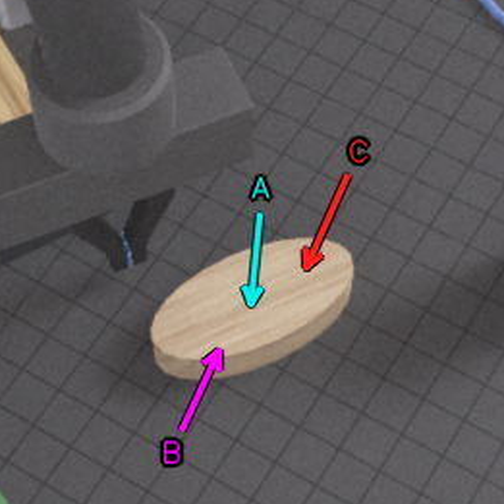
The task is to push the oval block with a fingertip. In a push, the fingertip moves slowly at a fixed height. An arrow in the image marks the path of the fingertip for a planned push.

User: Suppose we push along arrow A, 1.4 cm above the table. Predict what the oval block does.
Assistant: It slides along with almost no turn.
